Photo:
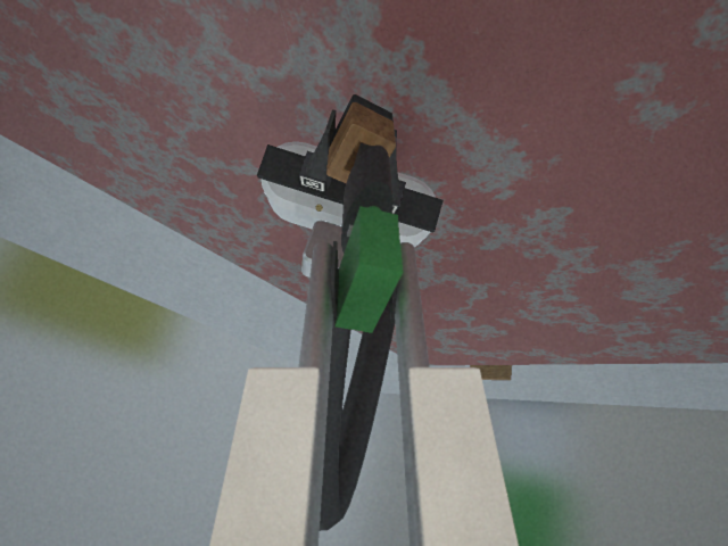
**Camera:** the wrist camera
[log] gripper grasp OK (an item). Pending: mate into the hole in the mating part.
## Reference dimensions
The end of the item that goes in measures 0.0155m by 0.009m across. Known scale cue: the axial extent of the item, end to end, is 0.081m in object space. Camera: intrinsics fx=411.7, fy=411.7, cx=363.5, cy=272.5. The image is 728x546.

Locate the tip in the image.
[365, 159]
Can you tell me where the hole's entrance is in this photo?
[360, 160]
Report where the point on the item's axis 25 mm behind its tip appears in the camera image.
[365, 193]
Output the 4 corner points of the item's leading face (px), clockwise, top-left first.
[360, 142], [379, 147], [370, 176], [352, 171]
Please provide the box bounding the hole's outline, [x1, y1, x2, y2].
[343, 142, 377, 177]
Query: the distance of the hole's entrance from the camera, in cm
19.5 cm
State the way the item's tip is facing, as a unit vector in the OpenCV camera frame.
[0.00, -0.72, 0.69]
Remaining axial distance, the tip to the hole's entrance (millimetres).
6.1 mm
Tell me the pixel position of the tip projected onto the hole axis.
[360, 167]
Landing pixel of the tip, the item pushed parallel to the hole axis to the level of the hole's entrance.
[365, 152]
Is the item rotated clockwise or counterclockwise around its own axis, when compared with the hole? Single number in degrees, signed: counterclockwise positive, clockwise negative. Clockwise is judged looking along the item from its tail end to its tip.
+11
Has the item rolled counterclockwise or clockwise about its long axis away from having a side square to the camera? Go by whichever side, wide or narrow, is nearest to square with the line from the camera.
clockwise
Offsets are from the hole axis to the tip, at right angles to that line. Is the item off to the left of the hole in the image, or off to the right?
It's off to the right.
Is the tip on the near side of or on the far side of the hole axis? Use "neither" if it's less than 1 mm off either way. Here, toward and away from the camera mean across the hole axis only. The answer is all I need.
near side
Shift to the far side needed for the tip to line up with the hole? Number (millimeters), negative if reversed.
+3.9
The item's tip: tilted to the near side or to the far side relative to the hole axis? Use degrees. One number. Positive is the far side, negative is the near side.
0
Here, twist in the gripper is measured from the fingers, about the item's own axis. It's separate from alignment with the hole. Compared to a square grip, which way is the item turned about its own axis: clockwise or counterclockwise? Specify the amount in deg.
16° clockwise
